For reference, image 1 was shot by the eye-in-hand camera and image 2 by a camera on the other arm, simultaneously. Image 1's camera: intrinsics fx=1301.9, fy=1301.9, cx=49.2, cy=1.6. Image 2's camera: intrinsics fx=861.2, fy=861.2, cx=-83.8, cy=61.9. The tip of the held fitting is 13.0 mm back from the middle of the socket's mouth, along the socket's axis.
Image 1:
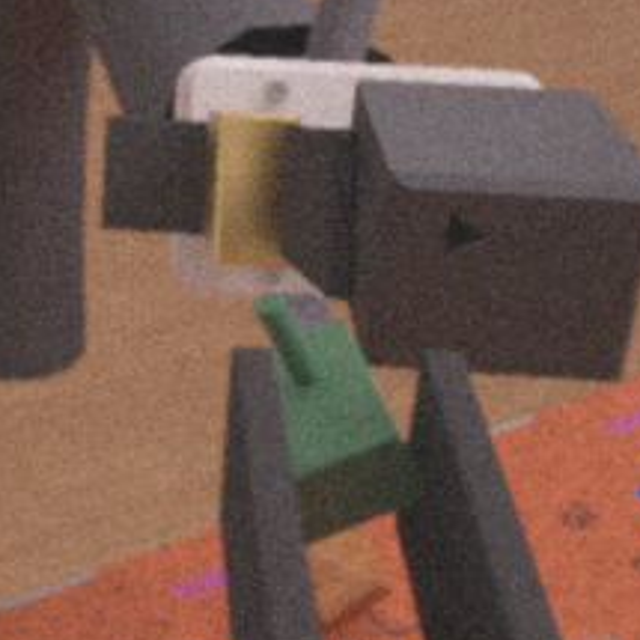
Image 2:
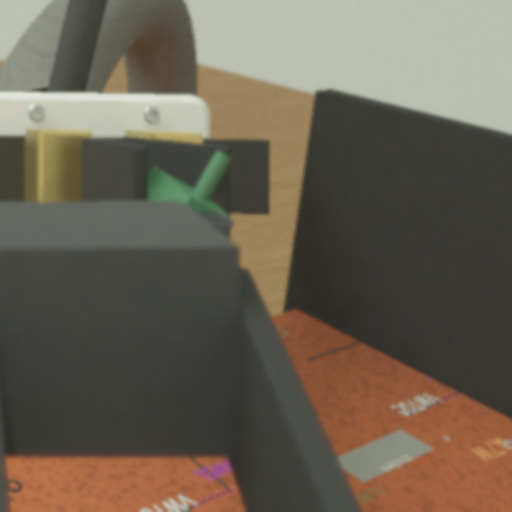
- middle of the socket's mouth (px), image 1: (461, 235)
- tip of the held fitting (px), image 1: (297, 300)
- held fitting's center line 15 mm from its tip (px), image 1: (319, 387)
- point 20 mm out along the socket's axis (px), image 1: (505, 335)
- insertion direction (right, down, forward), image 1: [0.07, -0.35, 0.93]
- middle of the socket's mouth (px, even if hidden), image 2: (122, 244)
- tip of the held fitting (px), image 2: (223, 233)
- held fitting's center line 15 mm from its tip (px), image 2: (194, 213)
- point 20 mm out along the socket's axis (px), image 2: (98, 213)
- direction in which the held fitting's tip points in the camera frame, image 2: [0.01, 0.06, -1.00]
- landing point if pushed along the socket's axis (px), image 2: (250, 254)
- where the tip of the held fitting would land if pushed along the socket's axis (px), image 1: (285, 238)
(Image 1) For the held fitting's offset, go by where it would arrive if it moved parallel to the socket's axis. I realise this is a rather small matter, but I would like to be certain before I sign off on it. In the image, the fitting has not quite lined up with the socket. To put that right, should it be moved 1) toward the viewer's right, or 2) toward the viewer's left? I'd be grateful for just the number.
1
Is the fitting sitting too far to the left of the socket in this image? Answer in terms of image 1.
Yes
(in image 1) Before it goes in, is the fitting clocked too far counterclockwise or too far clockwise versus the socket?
counterclockwise
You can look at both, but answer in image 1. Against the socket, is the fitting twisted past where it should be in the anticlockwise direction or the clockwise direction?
anticlockwise
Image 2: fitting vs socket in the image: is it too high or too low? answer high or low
low
